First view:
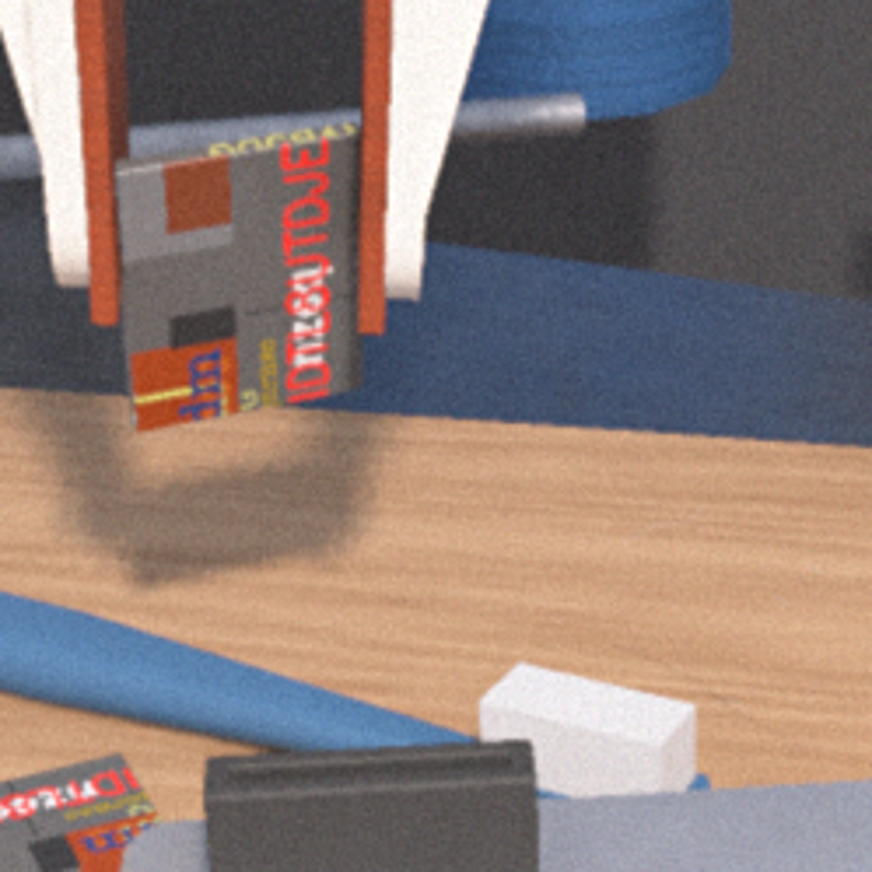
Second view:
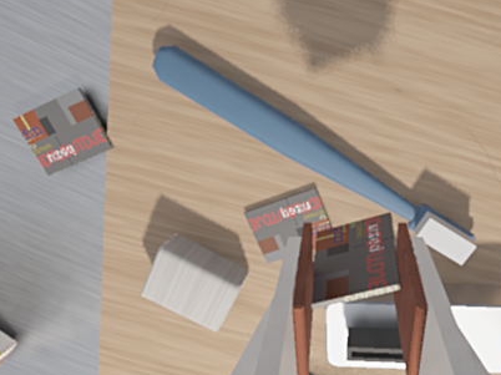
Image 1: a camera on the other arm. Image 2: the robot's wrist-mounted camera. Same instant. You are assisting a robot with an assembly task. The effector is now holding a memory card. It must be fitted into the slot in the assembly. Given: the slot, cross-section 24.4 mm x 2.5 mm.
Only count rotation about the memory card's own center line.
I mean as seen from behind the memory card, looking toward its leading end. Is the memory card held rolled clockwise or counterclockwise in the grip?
Counterclockwise

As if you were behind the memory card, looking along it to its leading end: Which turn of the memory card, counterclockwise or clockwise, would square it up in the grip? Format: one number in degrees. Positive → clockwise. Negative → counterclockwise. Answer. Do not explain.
19

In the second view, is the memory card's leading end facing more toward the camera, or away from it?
Away
